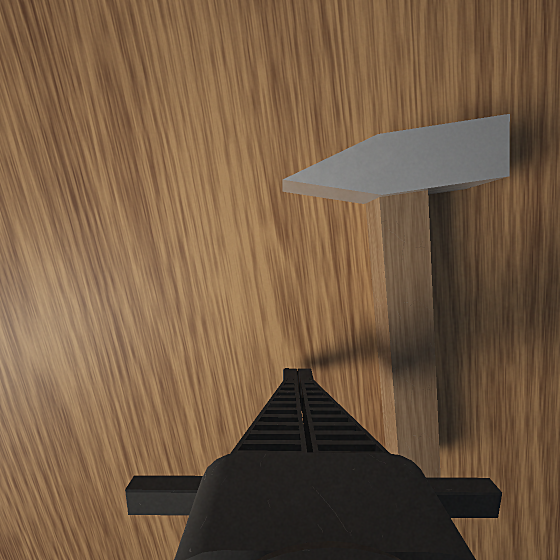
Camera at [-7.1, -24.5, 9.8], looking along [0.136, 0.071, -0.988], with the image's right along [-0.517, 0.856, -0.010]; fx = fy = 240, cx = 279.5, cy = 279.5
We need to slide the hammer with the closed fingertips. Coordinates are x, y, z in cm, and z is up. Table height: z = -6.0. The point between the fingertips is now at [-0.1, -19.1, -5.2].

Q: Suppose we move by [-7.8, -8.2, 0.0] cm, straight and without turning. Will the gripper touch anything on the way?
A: No.
